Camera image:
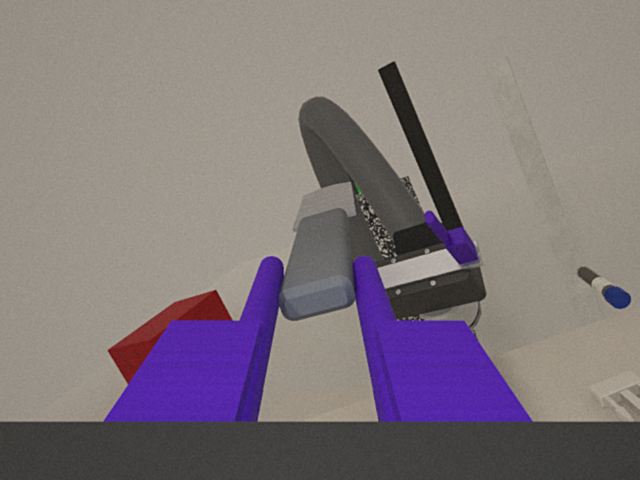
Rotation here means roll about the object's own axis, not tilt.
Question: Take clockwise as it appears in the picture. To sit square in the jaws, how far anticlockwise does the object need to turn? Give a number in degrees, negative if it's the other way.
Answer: -17
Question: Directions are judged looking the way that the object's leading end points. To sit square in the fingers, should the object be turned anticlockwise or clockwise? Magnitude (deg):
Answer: clockwise, 17°
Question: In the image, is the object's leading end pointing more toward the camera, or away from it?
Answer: away
